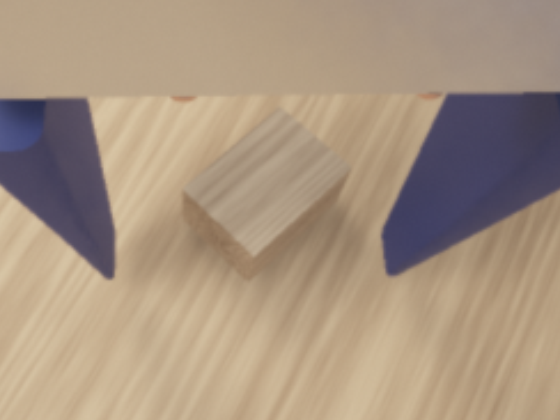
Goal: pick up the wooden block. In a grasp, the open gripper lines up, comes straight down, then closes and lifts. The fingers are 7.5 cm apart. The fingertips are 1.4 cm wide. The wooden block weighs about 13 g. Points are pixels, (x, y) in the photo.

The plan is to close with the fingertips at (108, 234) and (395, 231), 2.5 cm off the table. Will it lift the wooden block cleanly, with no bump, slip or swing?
No.
